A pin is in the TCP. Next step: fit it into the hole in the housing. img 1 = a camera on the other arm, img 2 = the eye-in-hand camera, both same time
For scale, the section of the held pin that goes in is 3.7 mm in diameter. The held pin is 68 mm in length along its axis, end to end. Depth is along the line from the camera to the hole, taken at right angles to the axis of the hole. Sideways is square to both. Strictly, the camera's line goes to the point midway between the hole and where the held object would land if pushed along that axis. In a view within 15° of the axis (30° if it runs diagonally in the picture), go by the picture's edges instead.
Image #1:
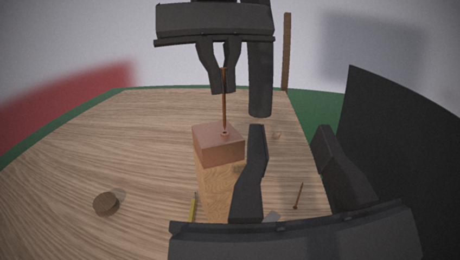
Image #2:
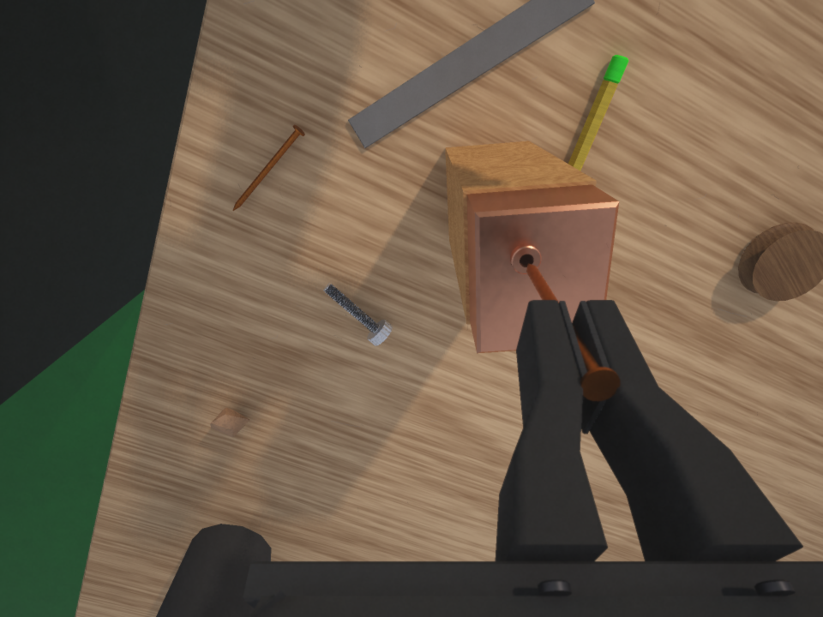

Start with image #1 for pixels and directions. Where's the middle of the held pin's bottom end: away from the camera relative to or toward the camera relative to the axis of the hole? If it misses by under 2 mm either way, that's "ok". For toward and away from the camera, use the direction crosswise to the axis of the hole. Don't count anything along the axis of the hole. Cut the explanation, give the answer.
ok
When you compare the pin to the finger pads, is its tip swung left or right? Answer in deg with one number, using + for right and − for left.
0
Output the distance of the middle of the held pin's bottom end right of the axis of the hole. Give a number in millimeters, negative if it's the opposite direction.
0.0
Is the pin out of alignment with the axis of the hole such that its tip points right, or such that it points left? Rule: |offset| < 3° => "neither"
neither
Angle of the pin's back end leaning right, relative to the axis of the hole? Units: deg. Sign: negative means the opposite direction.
0
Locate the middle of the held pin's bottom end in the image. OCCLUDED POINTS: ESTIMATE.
(224, 130)
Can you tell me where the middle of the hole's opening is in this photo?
(224, 132)
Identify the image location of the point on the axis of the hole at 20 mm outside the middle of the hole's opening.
(224, 115)
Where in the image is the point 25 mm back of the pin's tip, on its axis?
(224, 108)
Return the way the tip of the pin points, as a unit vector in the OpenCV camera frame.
[0.01, 0.89, 0.46]
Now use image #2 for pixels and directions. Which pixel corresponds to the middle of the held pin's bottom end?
(528, 264)
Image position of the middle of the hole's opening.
(526, 260)
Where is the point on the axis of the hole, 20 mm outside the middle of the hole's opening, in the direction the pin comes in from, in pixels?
(540, 284)
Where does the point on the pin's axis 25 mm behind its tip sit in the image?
(547, 295)
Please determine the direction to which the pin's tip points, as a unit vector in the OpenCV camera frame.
[0.00, -0.47, 0.88]
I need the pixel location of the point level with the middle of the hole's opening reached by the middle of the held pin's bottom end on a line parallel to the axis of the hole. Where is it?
(526, 261)
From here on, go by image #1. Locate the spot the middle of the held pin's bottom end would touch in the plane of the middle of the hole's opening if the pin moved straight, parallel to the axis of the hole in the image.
(224, 132)
